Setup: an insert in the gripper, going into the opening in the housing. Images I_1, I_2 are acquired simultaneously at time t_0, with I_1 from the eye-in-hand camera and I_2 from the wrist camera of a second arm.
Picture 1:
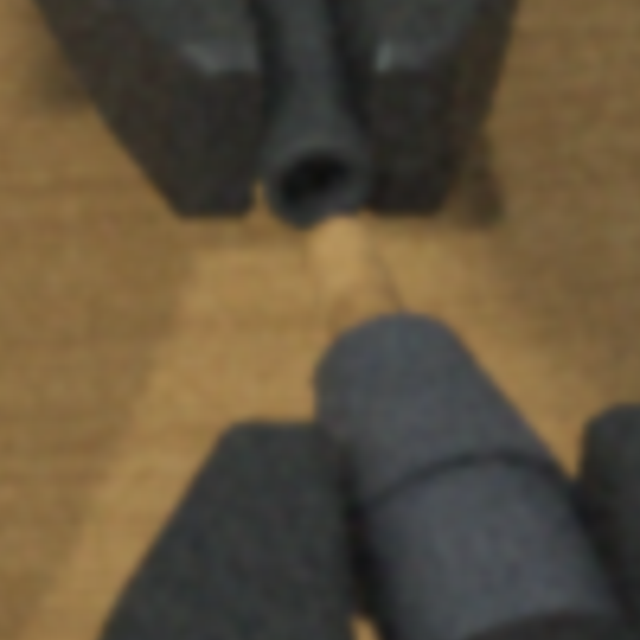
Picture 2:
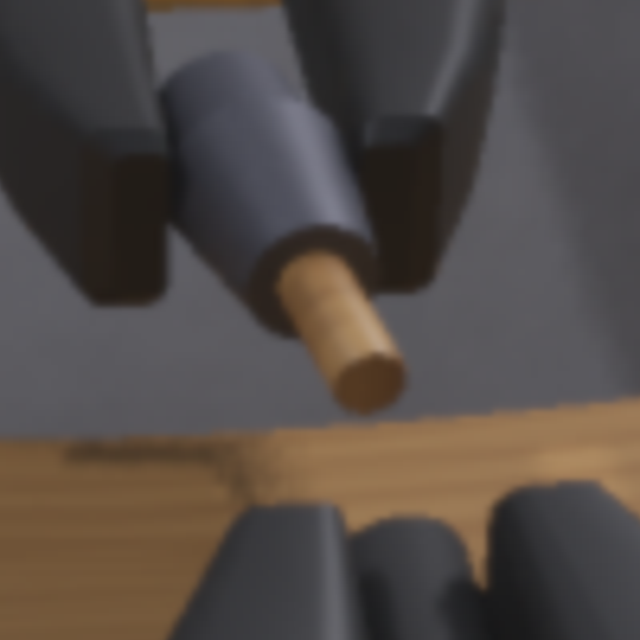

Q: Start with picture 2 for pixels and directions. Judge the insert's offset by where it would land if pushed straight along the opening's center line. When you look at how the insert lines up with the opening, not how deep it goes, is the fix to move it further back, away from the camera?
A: Yes
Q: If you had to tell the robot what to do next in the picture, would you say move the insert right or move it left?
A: I'd say move it left.
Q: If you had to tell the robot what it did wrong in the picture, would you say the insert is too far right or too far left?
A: I'd say it's too far right.
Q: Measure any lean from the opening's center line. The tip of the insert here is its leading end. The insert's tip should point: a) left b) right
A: a
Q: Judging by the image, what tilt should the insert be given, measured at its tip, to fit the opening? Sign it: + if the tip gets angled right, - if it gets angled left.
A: -7.8°
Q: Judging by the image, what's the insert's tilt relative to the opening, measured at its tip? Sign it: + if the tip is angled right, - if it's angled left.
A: 7.8°
